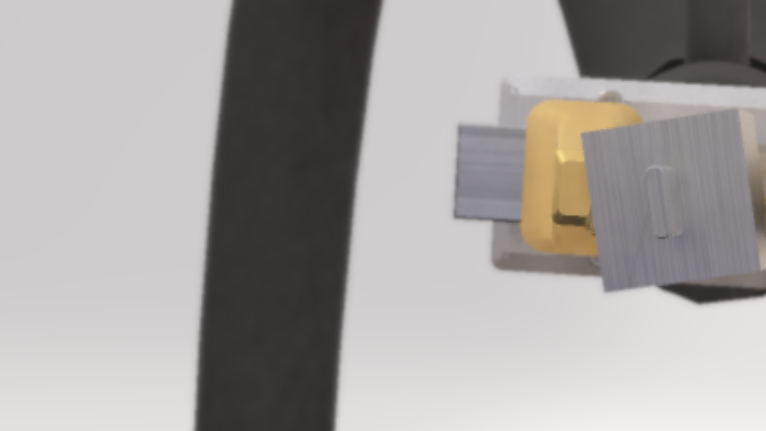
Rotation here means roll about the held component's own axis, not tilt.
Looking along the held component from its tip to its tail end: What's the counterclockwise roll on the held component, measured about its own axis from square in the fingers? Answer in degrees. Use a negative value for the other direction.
12
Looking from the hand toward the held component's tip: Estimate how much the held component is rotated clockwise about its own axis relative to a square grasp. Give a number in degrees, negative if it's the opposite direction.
12
